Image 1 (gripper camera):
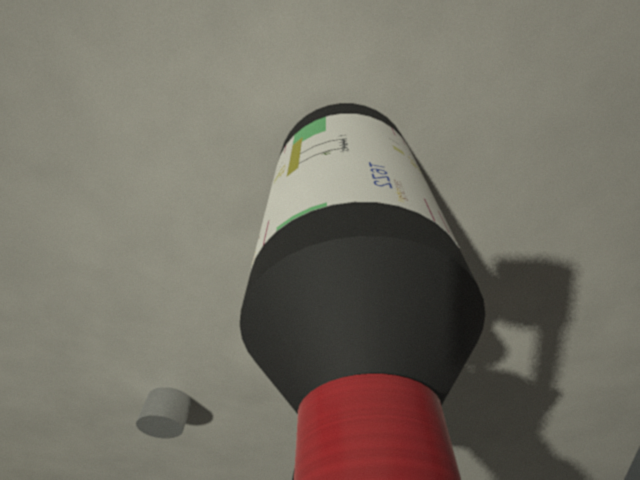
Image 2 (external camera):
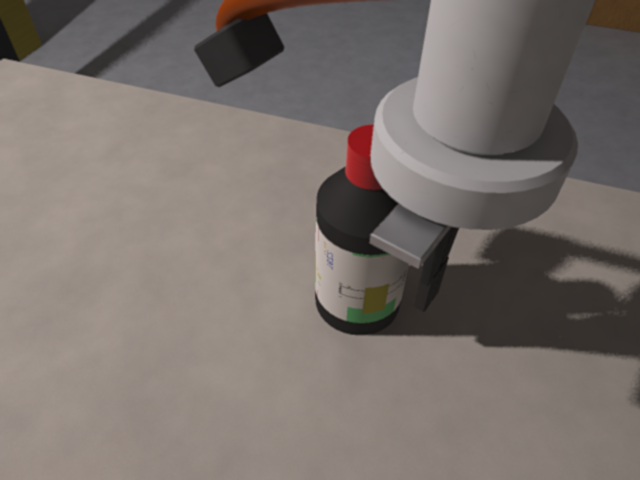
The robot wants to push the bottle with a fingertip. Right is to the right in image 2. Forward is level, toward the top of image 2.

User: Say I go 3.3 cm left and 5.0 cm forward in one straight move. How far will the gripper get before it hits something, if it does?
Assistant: About 1.5 cm
